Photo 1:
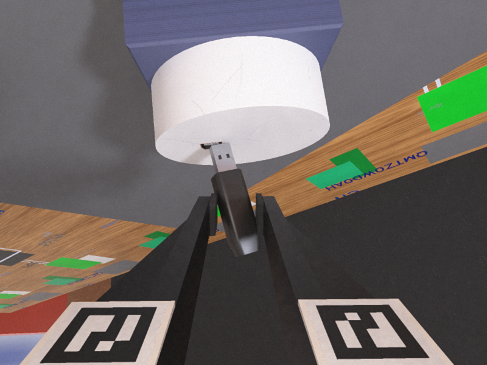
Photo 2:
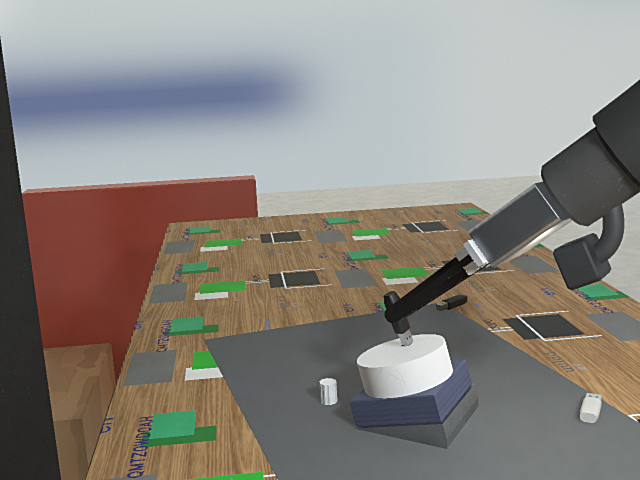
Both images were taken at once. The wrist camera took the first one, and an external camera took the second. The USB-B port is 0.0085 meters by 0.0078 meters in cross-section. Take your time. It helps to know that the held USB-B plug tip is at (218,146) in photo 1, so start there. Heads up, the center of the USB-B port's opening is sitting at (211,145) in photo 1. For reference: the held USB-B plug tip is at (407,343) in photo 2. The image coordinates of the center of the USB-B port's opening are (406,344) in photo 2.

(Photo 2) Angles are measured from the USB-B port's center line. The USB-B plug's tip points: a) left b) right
b

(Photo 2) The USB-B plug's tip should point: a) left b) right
a

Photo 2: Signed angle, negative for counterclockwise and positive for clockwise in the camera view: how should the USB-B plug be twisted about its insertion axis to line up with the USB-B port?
-17.2°

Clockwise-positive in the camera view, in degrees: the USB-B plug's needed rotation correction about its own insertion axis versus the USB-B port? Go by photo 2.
-17.2°

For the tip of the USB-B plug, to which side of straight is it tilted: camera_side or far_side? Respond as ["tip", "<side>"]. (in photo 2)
["tip", "far_side"]

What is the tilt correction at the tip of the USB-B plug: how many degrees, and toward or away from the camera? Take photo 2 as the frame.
7.8° toward the camera
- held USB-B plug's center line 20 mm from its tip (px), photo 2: (399,321)
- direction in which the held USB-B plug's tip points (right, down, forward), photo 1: [-0.27, -0.95, 0.18]
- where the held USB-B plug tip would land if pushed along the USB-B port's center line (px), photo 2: (407,345)
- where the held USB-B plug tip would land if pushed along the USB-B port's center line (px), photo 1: (217,143)
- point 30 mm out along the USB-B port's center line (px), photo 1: (219,215)
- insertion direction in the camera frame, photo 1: [-0.12, -0.97, 0.19]
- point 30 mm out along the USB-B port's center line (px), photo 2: (397,309)

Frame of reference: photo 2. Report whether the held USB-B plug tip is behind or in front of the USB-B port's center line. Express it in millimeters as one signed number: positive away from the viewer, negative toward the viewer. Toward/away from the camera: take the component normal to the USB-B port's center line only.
-3.5

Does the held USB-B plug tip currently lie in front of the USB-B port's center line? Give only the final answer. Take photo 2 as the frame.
yes
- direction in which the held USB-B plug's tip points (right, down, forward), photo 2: [0.34, 0.91, 0.23]
